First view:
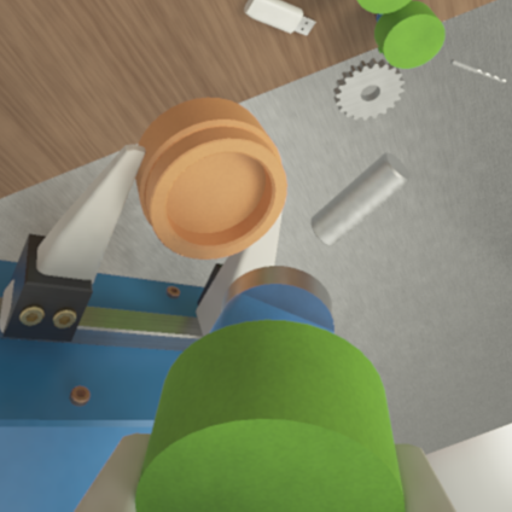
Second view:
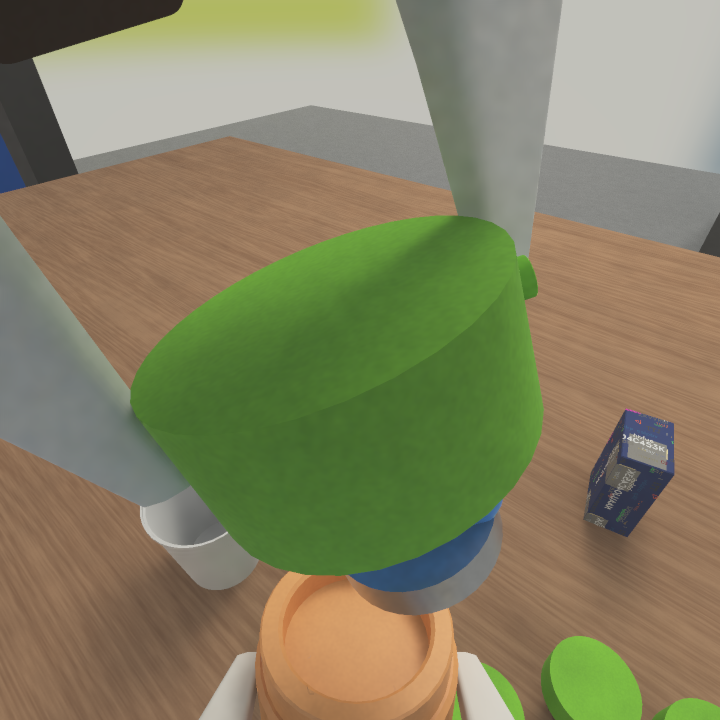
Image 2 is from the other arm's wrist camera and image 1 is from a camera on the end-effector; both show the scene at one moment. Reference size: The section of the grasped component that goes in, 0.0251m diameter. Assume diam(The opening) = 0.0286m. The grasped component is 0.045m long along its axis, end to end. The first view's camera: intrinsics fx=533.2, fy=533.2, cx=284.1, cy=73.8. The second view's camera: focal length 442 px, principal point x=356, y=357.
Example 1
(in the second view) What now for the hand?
Tilt the grasped component's back end 19° to the right and 10° further from the camera, pivoting on its leading end. Move the grasped component 11.2 mm to the left and 5.8 mm further from the camera. Then slide it straight in.
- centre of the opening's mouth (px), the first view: x=221, y=202
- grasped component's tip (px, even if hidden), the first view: x=277, y=297
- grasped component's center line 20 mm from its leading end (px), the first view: x=274, y=373
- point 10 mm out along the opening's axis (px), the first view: x=231, y=225
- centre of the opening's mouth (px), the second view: x=356, y=617
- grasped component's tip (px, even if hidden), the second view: x=424, y=545
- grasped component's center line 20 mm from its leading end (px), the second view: x=385, y=457
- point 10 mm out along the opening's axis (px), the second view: x=356, y=580
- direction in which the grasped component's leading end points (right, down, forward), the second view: [0.34, 0.80, 0.49]
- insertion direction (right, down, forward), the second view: [0.00, 0.92, 0.39]
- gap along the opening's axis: 25.6 mm
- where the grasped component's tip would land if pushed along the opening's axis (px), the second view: x=415, y=652
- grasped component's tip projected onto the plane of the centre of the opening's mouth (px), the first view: x=246, y=230
